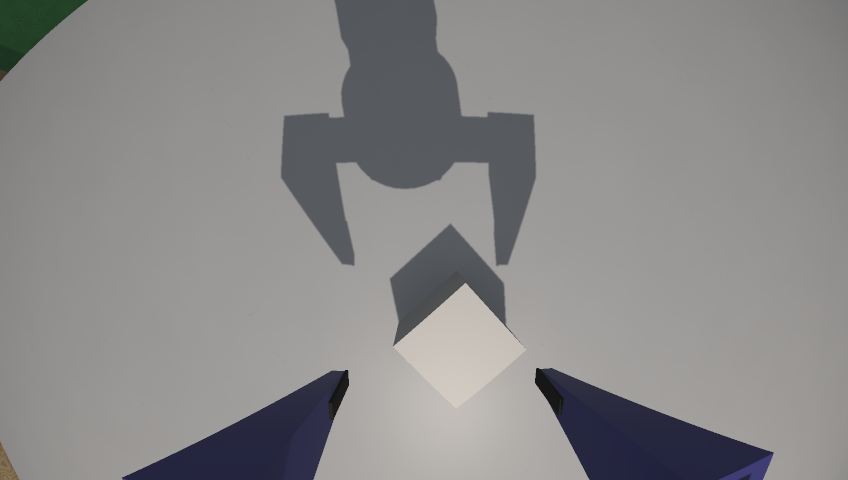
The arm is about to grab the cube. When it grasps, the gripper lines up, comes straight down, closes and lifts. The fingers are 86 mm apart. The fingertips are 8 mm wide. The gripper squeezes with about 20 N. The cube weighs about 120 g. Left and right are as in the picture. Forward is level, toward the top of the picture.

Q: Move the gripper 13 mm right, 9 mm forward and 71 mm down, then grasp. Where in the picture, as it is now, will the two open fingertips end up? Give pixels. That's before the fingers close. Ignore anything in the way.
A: (389, 319) and (522, 318)

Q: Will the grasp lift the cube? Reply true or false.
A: true

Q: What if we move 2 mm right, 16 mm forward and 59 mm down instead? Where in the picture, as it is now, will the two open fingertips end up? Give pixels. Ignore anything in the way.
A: (369, 314) and (511, 313)

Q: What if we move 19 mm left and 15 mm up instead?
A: (299, 388) and (502, 392)

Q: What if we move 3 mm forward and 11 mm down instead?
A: (352, 363) and (528, 361)
